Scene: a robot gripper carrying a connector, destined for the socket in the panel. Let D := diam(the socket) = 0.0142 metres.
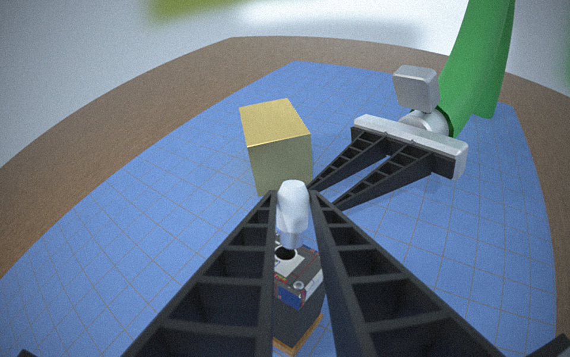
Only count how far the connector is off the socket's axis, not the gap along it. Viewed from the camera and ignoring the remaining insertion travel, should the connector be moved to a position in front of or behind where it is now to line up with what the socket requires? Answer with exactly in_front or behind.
behind

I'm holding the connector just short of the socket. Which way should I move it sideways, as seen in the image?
Left.

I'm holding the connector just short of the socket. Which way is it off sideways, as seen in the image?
Right.

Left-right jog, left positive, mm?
3.6 mm

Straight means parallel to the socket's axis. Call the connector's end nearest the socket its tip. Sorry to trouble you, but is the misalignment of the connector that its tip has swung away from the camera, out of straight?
No

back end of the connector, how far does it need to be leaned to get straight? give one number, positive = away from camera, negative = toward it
-10°

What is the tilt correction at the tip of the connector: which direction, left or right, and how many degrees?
Left, 3°

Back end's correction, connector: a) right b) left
a

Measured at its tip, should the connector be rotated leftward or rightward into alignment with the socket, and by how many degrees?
Leftward, 3°
